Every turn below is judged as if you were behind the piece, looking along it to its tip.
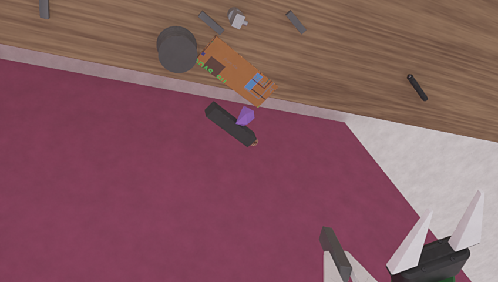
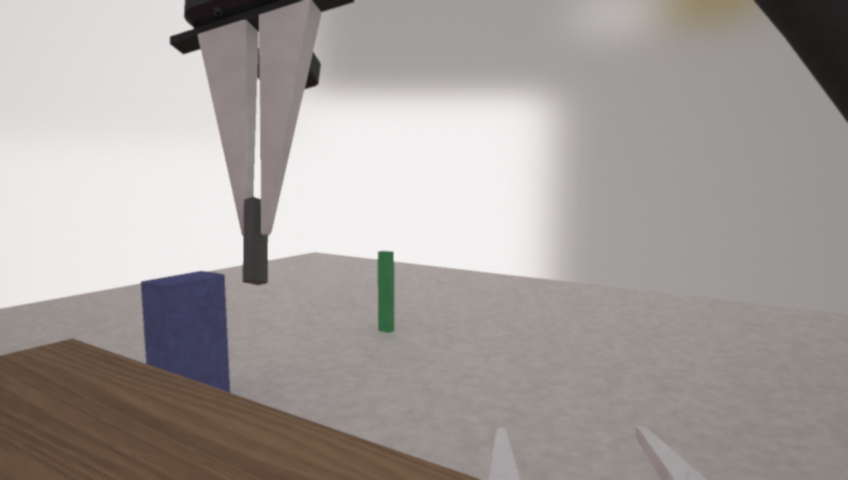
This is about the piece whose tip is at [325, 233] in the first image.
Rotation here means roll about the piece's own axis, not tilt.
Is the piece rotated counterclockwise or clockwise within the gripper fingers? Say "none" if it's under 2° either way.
clockwise
